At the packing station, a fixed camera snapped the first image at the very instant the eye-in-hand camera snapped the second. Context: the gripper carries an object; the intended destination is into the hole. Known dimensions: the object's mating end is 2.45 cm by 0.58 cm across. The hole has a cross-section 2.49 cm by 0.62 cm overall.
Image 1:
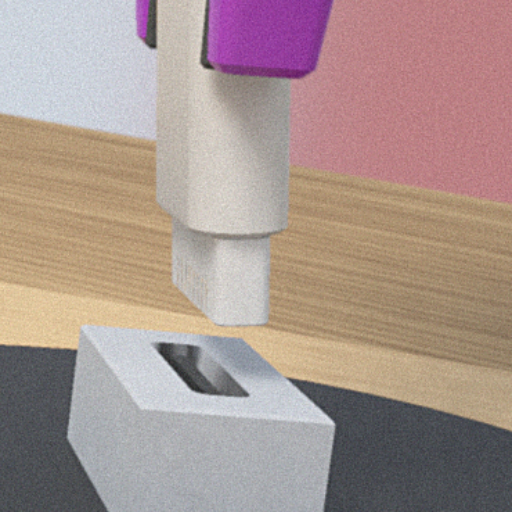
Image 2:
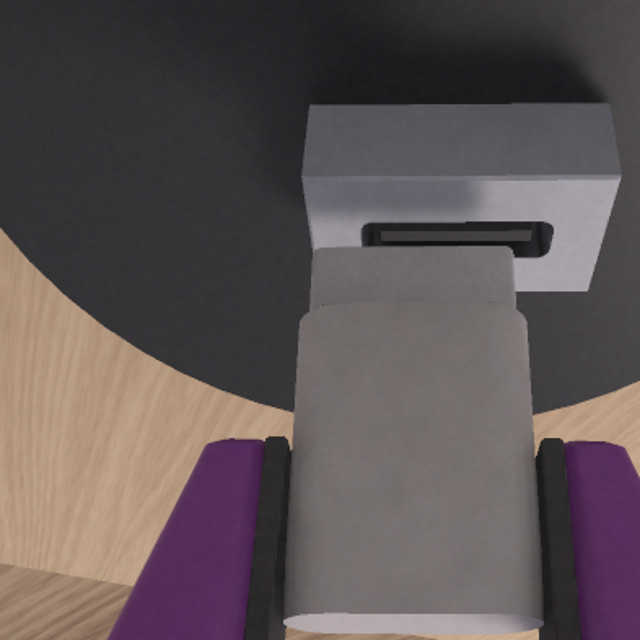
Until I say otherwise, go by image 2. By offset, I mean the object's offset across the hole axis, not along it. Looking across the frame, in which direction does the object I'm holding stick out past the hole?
To the left.

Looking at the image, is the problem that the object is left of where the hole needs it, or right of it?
It's left of it.

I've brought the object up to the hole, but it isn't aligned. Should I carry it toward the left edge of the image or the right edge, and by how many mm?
The right edge, 5.6 mm

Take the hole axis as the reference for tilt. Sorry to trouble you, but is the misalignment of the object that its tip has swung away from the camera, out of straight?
No

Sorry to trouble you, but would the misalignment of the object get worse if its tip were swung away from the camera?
No

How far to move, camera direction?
2.9 mm away from the camera.

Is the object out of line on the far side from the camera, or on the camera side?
On the camera side, 2.9 mm.
